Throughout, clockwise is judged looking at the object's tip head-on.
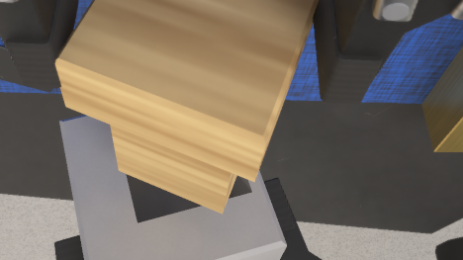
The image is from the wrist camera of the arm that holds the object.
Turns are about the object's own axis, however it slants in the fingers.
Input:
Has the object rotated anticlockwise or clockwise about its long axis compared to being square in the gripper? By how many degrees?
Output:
20° anticlockwise

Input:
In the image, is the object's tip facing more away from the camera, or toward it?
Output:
Away

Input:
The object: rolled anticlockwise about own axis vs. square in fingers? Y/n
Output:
Yes
